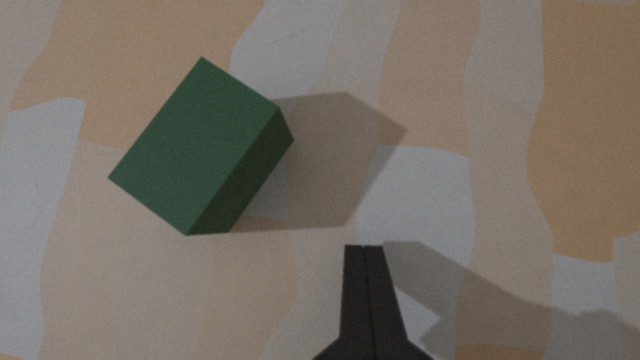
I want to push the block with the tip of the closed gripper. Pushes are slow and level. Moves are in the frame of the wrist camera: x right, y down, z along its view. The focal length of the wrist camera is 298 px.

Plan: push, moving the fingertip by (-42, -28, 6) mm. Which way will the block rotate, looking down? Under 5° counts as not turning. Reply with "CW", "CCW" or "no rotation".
no rotation

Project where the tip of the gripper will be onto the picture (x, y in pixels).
(240, 170)

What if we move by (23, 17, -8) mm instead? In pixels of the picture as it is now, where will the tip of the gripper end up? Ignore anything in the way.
(444, 319)

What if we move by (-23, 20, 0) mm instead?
(291, 316)
